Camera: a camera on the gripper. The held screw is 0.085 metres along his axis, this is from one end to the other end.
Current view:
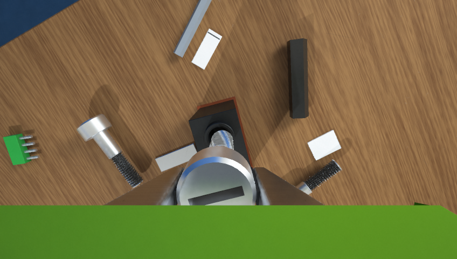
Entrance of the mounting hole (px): (219, 138)
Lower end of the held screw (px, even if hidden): (222, 140)
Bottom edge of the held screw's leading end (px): (222, 150)
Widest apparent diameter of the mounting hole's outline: 23 px
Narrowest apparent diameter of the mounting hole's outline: 22 px
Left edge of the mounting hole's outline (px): (208, 138)
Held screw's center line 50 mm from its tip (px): (219, 164)
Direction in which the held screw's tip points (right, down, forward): [0.00, -0.20, 0.98]
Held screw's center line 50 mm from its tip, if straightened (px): (220, 165)
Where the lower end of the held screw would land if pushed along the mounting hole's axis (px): (222, 138)
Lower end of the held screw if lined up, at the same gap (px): (219, 140)

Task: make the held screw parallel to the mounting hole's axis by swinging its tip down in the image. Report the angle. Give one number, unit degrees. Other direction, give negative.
-0.8

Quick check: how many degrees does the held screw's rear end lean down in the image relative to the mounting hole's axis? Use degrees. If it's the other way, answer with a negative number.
-0.8

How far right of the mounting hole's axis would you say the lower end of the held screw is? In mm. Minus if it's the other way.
2

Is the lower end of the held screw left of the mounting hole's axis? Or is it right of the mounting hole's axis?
Right

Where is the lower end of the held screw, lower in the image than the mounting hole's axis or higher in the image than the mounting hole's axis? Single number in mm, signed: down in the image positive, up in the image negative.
0

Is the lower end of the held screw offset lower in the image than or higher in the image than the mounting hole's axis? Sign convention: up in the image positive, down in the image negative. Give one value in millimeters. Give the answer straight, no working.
0
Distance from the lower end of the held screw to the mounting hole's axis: 2 mm
